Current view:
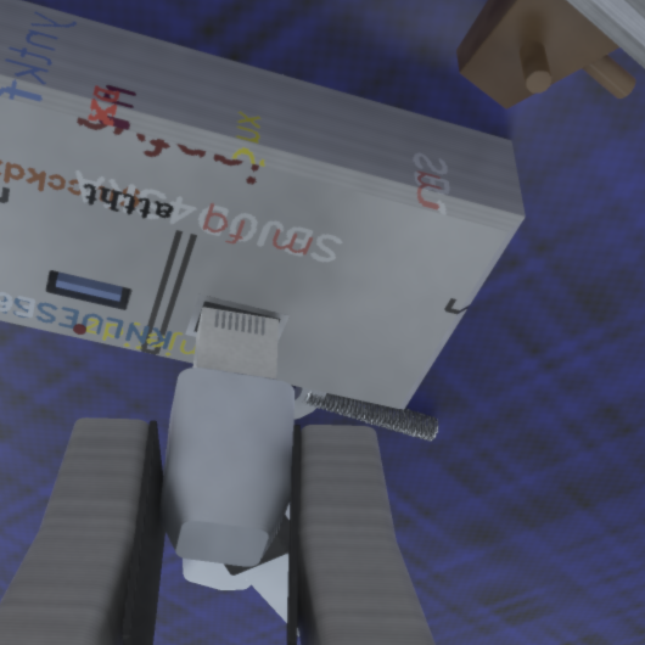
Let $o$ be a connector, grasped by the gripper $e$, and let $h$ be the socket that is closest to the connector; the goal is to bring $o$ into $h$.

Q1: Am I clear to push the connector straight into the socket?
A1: No. Roll the connector 5° clockwise, as seen from its back end. Then guide it straight in.

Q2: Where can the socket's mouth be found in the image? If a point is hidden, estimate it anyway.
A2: (236, 324)

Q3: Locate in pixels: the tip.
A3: (237, 327)

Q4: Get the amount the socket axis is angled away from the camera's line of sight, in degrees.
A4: 46

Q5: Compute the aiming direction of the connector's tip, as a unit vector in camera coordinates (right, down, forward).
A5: [0.03, -0.78, 0.62]

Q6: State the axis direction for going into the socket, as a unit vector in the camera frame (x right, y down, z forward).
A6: [0.02, -0.78, 0.63]

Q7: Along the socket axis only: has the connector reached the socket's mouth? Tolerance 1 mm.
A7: Yes

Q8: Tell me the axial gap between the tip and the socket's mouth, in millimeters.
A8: 0.3

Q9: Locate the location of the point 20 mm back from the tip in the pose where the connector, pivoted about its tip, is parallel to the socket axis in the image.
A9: (229, 429)

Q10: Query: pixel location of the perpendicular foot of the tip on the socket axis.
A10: (236, 326)

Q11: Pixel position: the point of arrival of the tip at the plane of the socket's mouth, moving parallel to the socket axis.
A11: (237, 325)
